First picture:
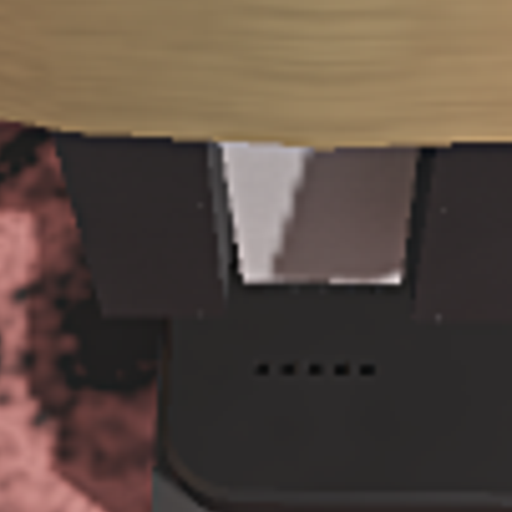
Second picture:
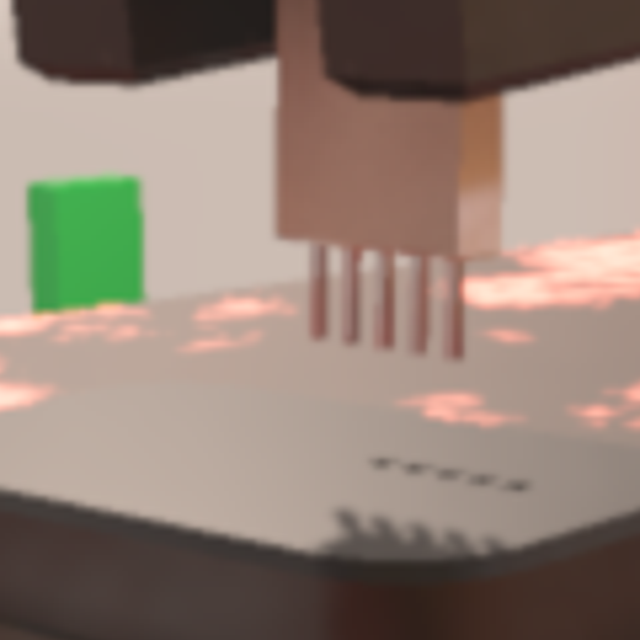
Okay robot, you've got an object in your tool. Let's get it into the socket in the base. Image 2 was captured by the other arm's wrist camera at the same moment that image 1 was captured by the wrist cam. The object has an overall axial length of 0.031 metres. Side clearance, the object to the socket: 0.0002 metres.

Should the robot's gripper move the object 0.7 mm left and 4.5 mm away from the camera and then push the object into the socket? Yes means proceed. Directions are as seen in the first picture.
No. That move goes the wrong way. Swing the object's tail end 2.2 degrees away from the camera, pivoting on its leading end. Move the object 0.7 mm left and 4.5 mm toward the camera. Then slide it straight in.
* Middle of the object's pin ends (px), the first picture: [322, 290]
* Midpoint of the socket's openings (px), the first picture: [314, 367]
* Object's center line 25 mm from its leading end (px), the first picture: [320, 156]
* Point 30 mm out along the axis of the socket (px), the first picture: [315, 215]
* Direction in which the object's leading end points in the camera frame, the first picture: [0.01, 0.26, 0.97]
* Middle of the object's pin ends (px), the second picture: [383, 349]
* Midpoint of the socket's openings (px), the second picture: [448, 474]
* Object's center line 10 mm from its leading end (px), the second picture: [386, 168]
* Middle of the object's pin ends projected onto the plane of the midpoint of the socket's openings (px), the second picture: [386, 486]
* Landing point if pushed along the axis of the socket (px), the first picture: [321, 325]
